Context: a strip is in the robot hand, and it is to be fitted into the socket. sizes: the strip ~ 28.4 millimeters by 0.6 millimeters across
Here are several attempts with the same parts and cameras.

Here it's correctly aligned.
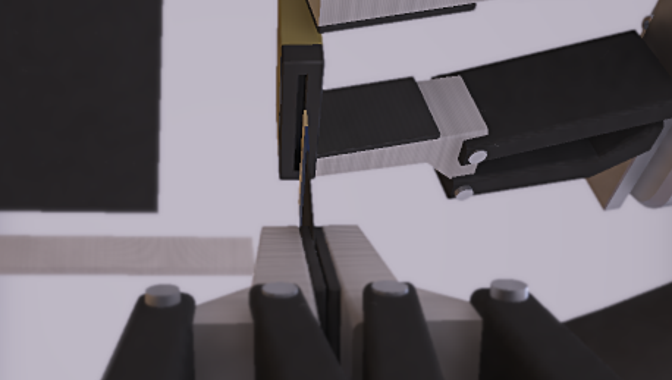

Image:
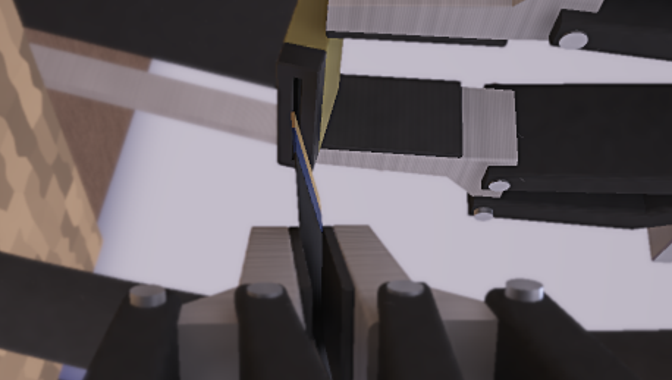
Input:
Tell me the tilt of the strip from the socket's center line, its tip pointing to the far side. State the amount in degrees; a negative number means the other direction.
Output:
12
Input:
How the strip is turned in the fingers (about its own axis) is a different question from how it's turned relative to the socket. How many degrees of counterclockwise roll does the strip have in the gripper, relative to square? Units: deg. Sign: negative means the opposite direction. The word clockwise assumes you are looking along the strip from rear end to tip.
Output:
14
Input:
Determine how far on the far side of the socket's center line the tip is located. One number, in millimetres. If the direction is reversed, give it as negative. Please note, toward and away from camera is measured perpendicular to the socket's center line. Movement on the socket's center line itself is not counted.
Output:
3.8
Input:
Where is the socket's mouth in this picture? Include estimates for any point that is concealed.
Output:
[295, 123]
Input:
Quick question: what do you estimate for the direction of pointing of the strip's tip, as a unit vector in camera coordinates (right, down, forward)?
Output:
[0.00, -0.82, 0.58]

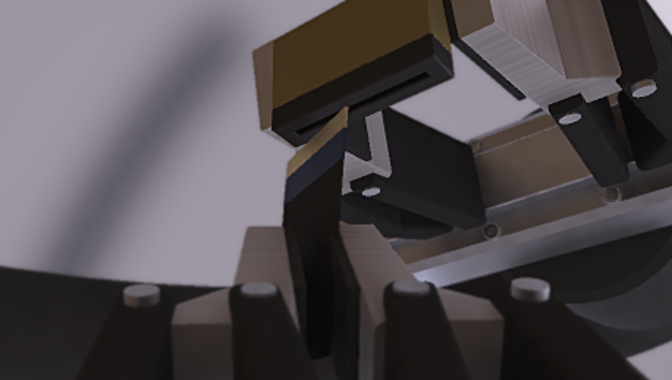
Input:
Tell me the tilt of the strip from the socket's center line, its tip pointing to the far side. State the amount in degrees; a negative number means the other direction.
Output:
-10
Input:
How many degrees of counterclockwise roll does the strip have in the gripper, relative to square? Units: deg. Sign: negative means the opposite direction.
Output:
-19
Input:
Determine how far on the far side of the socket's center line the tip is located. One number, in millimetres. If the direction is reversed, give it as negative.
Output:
4.7
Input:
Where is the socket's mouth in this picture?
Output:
[358, 106]
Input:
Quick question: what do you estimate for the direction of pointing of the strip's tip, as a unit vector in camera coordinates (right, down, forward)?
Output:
[0.11, -0.95, 0.31]

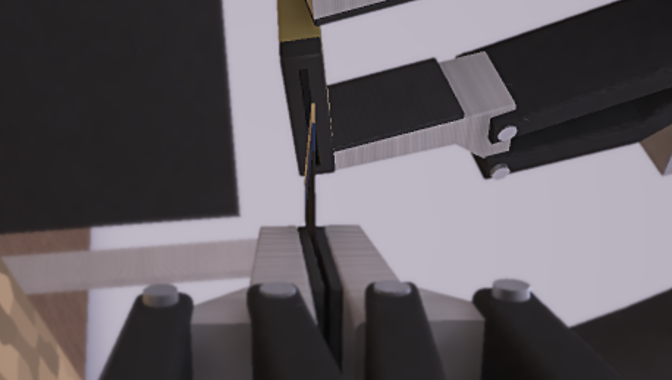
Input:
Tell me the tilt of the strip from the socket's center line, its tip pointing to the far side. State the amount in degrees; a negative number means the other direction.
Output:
-10
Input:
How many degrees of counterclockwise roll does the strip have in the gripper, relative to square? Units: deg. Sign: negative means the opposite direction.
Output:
0
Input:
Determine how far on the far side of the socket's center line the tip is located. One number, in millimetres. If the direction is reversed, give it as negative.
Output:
-3.6
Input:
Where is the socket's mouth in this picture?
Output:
[309, 121]
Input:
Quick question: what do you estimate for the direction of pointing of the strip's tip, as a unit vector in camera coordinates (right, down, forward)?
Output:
[0.03, -0.90, 0.43]

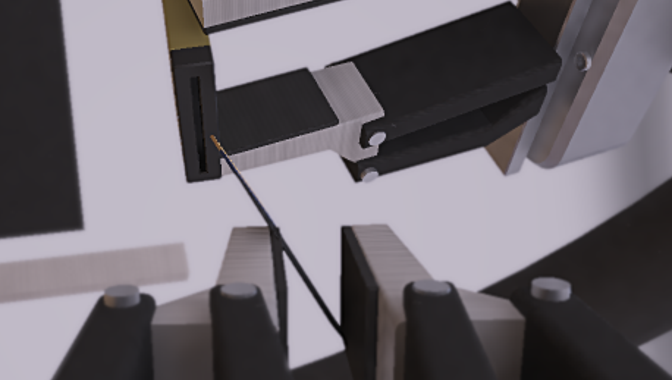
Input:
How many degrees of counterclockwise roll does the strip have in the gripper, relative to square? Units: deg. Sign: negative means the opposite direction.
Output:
21
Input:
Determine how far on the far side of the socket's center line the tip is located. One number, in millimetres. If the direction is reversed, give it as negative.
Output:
0.0
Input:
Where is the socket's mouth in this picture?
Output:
[199, 128]
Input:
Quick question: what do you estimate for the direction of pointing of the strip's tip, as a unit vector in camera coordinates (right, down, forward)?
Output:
[-0.43, -0.73, 0.53]

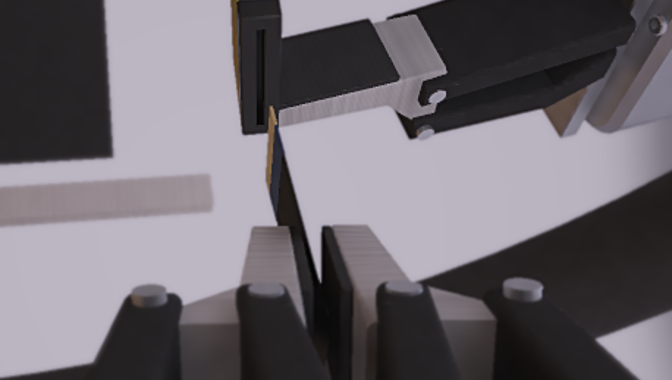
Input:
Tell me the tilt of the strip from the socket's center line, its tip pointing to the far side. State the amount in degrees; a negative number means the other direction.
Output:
-7
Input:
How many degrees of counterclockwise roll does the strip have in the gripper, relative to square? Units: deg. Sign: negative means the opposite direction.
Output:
-1
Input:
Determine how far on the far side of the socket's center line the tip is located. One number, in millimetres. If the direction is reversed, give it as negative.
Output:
0.3
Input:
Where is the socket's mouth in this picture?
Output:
[260, 82]
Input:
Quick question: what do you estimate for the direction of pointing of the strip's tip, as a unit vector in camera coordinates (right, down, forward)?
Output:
[-0.21, -0.89, 0.40]

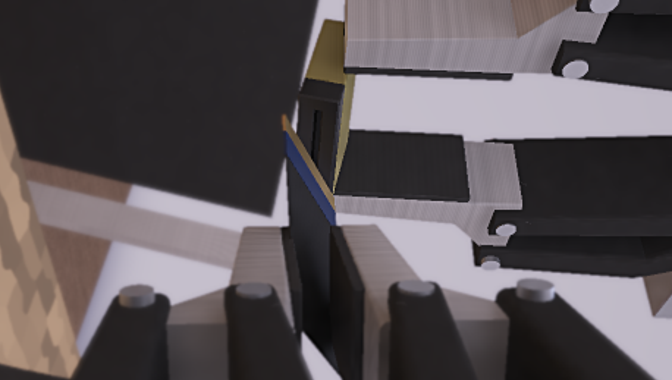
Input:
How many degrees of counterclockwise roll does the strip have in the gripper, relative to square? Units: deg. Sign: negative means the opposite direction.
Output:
23
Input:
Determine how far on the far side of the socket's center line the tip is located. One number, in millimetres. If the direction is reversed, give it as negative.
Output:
-4.7
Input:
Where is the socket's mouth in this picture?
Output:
[313, 160]
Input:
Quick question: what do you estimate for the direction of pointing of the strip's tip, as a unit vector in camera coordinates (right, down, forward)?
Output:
[0.00, -0.82, 0.58]

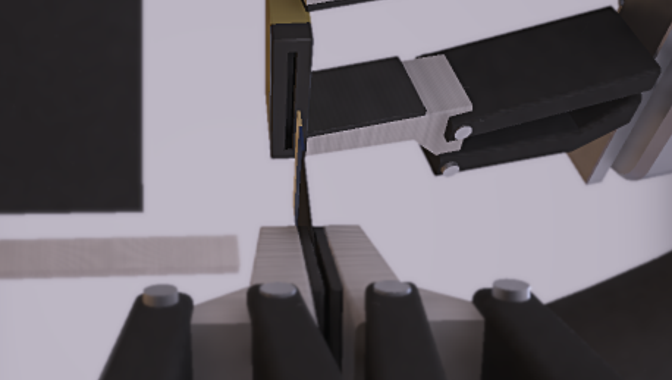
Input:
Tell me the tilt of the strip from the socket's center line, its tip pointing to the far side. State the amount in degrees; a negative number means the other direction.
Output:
0
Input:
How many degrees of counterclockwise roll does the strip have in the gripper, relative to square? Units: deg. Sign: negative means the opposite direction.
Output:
0
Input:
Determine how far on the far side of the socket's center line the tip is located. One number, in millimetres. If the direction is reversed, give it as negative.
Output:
0.0
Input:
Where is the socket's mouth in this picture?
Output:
[290, 105]
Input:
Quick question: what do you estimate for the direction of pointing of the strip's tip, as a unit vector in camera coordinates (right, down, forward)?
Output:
[-0.03, -0.81, 0.58]
